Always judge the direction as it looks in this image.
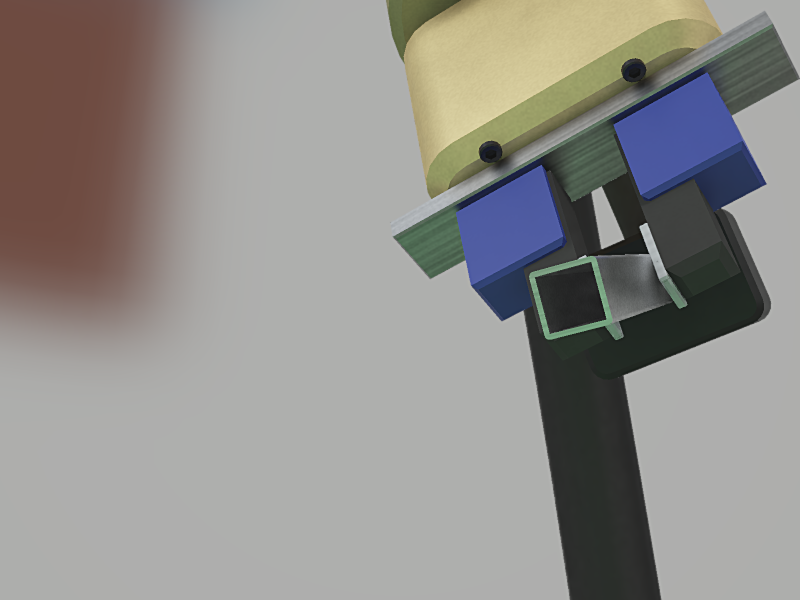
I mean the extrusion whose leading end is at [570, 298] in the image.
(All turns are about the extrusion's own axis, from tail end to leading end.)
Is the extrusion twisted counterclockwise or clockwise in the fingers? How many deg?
12° clockwise

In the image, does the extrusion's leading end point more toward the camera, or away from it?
toward

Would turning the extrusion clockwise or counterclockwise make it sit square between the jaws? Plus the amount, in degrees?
12° counterclockwise
